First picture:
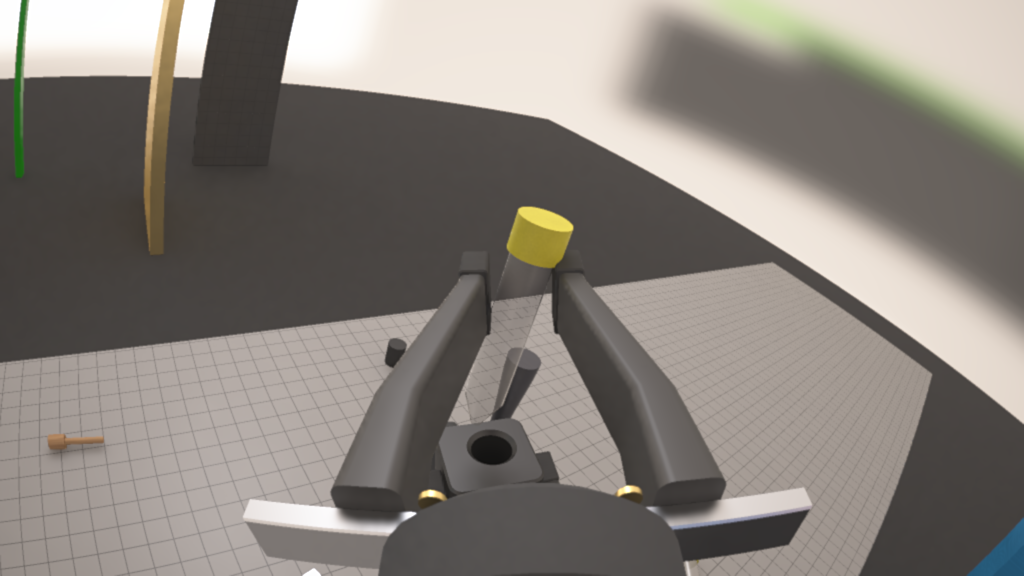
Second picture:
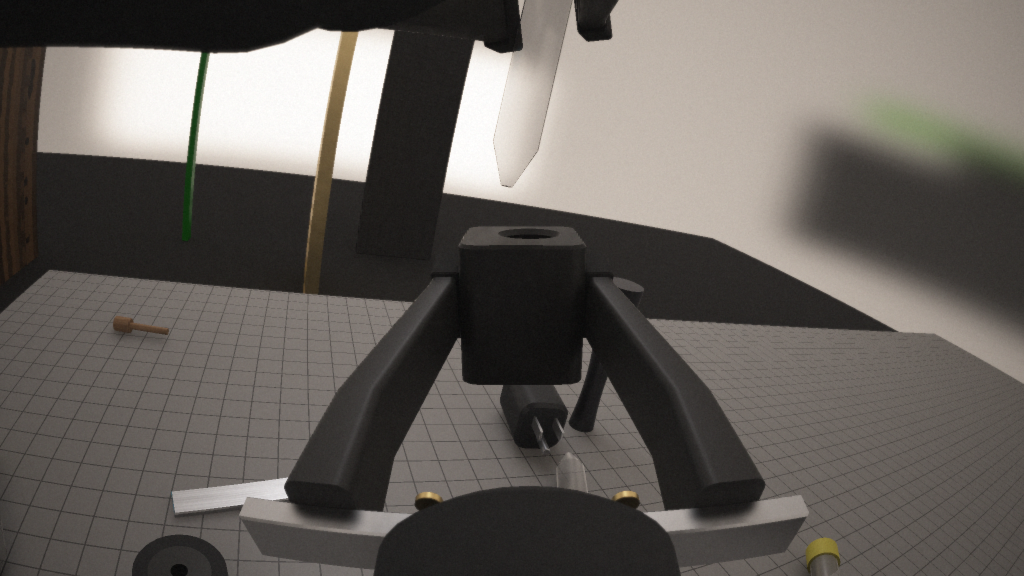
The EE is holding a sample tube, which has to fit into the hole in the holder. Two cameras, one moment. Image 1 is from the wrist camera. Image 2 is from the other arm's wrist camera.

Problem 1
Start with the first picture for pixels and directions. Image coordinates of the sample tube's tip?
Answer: (475, 422)
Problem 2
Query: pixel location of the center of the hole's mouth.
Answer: (491, 446)
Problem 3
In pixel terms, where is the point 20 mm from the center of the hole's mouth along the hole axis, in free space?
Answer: (494, 413)
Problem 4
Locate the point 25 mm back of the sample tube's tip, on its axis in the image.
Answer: (491, 375)
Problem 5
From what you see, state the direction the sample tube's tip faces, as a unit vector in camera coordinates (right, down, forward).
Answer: [-0.29, 0.86, 0.42]
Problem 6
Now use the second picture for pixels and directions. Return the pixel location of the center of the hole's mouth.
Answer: (529, 233)
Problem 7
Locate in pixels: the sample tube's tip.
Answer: (506, 186)
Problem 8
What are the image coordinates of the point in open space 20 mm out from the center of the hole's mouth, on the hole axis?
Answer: (529, 175)
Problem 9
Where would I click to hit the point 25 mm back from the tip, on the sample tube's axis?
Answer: (522, 114)
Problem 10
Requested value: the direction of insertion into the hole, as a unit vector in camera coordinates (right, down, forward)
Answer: [0.00, 0.97, 0.26]
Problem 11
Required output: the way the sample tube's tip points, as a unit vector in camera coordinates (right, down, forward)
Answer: [-0.22, 0.94, 0.27]
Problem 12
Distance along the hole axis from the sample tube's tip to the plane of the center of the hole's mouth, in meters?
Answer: 0.0163 m
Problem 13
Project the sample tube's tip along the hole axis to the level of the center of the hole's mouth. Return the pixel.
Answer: (506, 233)
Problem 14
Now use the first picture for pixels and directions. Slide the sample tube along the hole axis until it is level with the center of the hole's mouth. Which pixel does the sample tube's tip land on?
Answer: (474, 449)
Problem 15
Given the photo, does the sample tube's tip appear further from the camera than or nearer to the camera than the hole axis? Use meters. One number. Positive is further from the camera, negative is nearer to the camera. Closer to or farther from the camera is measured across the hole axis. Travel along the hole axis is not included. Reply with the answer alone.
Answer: -0.0023
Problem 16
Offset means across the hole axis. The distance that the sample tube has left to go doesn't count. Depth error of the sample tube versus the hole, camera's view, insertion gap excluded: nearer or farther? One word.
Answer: nearer
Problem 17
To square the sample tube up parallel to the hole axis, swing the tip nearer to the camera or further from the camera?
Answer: Further
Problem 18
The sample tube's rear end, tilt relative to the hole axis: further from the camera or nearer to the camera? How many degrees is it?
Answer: 2.3° further
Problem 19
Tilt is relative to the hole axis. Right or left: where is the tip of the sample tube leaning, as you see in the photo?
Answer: left
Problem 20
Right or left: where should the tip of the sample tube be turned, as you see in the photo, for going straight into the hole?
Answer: right
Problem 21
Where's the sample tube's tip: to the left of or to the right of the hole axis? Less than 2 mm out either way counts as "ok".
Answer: Left
